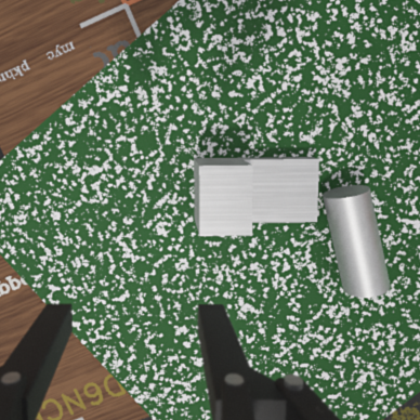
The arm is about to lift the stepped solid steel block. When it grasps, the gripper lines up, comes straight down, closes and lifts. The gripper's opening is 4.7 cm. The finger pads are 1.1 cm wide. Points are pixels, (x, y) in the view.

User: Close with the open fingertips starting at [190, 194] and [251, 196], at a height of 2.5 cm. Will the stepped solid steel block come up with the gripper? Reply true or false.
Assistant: true
